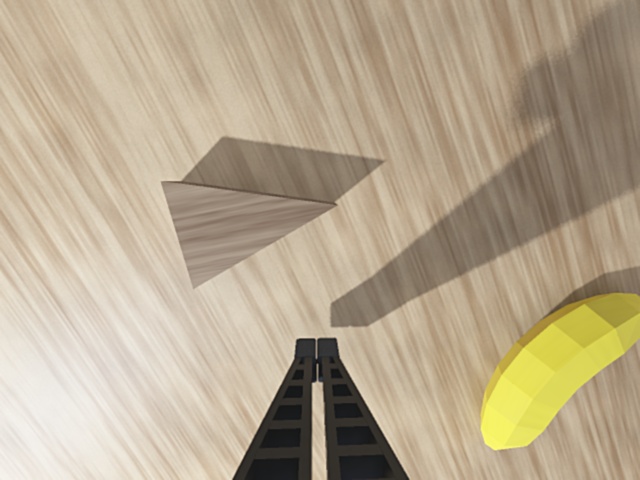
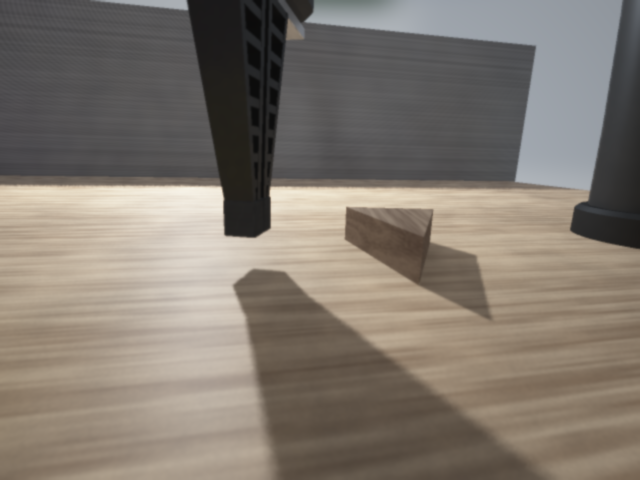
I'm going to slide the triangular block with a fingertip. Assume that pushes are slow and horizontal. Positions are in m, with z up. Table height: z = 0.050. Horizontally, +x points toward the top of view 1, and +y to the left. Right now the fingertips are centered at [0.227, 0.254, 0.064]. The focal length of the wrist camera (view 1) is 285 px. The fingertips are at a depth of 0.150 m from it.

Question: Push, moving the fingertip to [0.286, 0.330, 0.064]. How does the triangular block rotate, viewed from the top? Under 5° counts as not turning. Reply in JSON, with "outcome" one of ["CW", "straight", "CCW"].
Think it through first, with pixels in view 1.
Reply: The push goes from [316, 350] to [158, 242].
In view 1, it goes mostly left.
The center of mass is at [236, 223].
The push's line passes below the center of mass.
Pushing left, below the center of mass, turns it clockwise.
Answer: {"outcome": "CW"}
